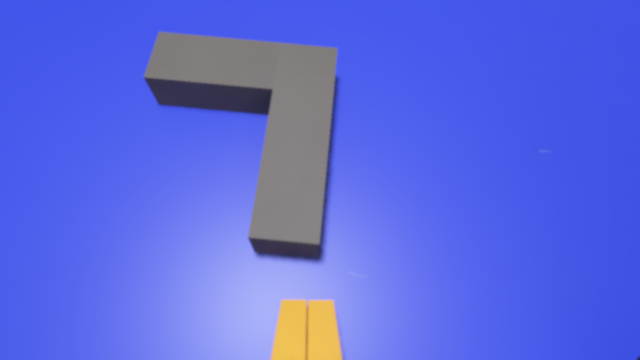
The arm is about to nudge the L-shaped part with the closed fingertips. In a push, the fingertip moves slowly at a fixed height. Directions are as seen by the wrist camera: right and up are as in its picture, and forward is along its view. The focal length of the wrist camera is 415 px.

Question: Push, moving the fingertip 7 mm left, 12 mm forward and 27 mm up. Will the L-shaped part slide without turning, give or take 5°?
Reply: Yes
